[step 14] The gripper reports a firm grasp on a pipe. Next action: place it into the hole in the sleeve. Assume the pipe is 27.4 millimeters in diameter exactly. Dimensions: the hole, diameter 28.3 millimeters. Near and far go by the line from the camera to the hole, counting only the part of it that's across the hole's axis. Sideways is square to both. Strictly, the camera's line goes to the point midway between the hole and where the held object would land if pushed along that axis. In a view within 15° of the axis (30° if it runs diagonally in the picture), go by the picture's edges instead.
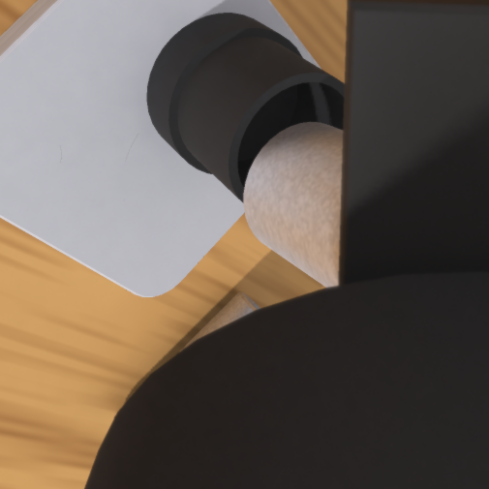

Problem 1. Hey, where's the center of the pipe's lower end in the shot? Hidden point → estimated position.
(303, 188)
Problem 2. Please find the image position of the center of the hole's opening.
(297, 146)
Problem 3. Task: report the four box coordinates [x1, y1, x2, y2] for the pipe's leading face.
[244, 121, 357, 251]
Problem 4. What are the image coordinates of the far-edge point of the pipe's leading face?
(344, 217)
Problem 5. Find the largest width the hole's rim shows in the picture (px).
136 px
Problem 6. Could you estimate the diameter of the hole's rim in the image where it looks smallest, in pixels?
99 px
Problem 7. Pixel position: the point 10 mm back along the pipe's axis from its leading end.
(332, 203)
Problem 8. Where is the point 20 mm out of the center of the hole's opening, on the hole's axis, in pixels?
(356, 191)
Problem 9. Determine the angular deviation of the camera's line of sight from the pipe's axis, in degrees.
39°
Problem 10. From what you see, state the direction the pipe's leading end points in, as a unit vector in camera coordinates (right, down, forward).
[-0.60, -0.25, 0.76]
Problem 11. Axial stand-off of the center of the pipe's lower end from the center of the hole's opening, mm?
6.9 mm
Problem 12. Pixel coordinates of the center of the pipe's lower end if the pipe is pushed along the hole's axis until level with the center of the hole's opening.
(285, 172)
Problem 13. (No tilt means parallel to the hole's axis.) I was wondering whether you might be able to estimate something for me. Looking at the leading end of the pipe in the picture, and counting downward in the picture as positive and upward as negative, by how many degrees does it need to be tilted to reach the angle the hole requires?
-8°
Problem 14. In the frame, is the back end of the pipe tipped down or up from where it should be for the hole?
up
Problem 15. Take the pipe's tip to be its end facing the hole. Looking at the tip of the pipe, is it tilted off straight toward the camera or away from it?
Away
